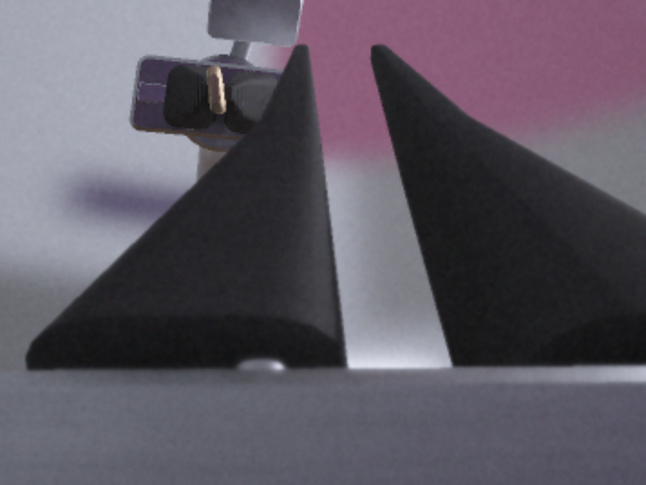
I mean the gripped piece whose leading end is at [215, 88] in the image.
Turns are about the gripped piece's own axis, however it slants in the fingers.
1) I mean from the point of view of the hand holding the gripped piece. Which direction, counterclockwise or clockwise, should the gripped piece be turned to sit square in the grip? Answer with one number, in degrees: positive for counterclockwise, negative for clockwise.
13
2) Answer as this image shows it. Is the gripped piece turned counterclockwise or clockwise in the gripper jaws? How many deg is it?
counterclockwise, 13 degrees
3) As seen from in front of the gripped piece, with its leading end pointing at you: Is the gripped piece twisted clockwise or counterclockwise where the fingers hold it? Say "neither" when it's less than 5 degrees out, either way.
counterclockwise
